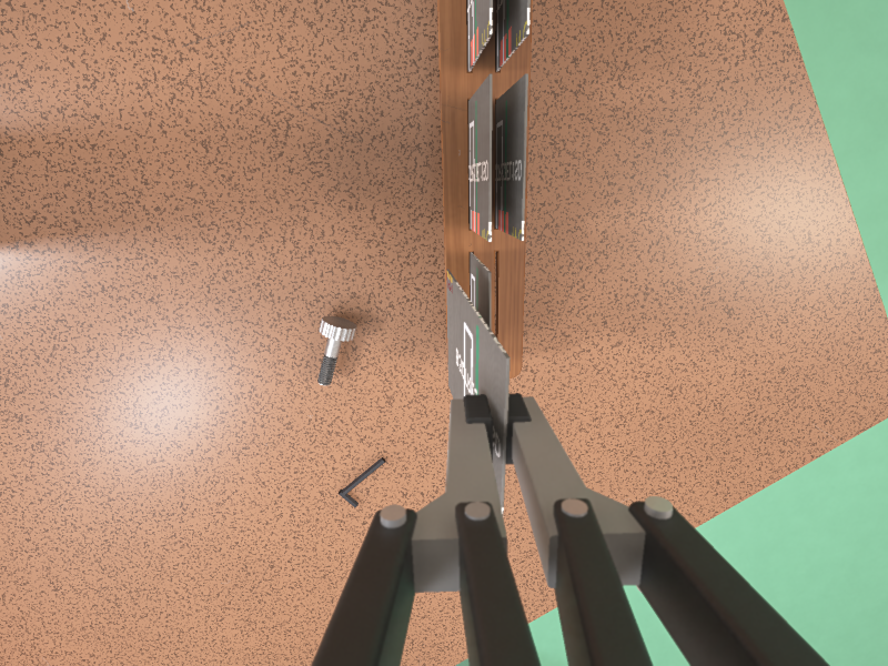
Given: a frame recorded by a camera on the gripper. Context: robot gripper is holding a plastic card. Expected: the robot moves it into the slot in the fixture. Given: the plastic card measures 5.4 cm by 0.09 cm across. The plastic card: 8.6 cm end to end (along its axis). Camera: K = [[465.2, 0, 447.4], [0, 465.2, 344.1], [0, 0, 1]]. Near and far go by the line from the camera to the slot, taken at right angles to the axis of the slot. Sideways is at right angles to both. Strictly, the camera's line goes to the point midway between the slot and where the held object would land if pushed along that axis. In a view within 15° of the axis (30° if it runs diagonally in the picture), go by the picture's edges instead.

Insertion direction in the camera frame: [-0.09, -0.33, 0.94]
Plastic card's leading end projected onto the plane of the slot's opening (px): (442, 311)
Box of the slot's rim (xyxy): [494, 253, 497, 355]
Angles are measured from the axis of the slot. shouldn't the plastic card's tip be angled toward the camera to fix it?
no
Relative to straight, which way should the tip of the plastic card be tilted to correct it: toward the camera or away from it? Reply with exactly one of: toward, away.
away
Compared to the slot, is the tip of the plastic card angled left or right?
Left.
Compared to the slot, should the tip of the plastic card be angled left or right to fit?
Right.
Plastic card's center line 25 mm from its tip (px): (459, 354)
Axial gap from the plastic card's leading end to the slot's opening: 31 mm
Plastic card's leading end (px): (448, 330)
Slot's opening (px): (495, 306)
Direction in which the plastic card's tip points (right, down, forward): [-0.17, -0.40, 0.90]
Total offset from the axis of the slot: 27 mm
